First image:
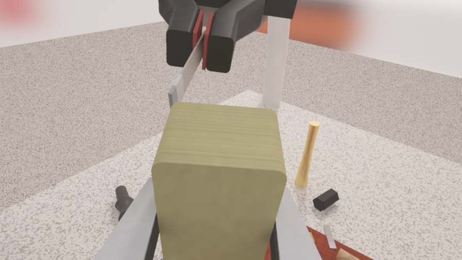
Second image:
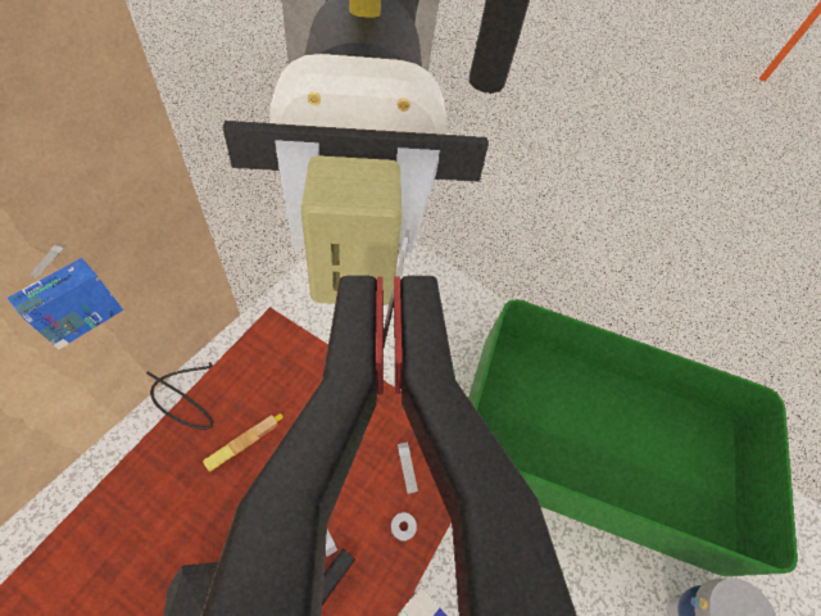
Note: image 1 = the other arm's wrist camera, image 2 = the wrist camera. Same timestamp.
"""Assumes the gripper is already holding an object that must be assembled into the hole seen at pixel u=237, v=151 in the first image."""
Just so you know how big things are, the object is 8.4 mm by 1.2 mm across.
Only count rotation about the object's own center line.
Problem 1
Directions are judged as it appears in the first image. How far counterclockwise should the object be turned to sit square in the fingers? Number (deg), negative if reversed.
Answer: -5
